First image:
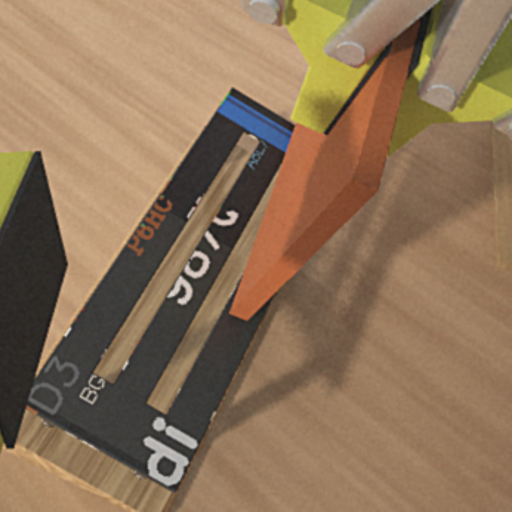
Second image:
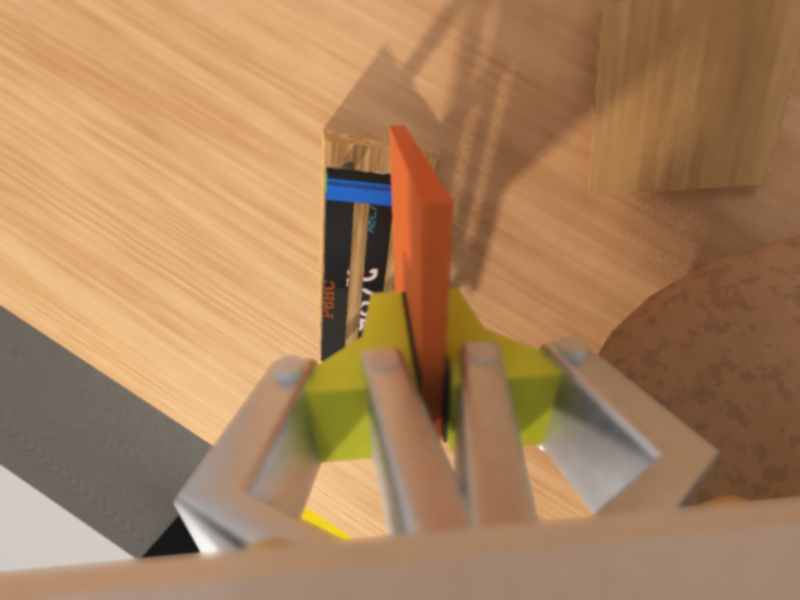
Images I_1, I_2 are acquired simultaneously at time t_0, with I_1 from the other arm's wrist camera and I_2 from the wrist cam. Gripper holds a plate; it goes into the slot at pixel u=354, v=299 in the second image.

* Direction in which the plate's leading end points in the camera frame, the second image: [-0.08, -0.53, 0.85]

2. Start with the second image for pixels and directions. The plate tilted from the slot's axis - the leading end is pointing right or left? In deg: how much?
0°

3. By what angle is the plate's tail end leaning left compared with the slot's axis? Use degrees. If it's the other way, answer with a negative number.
0
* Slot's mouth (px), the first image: (187, 241)
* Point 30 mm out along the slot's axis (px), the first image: (219, 183)
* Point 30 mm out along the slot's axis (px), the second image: (352, 353)
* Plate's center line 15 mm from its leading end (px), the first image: (302, 161)

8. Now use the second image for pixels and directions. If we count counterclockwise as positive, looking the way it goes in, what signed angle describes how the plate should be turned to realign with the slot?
-9°

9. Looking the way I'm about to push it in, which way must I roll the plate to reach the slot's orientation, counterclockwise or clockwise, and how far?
Clockwise, 9°.

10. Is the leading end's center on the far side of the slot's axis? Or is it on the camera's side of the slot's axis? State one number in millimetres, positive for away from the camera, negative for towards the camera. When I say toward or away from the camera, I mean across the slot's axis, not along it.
-22

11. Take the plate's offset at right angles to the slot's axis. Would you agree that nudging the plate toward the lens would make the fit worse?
Yes
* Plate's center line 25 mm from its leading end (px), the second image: (407, 277)
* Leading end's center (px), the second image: (399, 240)
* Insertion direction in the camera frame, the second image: [-0.08, -0.52, 0.85]
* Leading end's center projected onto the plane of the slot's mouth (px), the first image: (280, 191)
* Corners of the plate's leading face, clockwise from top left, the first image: (310, 81), (324, 88), (246, 320), (229, 313)
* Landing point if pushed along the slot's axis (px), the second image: (399, 239)
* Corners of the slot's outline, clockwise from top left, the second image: (354, 202), (369, 204), (354, 373), (342, 372)
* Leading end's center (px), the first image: (282, 188)

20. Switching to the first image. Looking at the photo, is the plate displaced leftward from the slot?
No

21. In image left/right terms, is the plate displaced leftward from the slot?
No
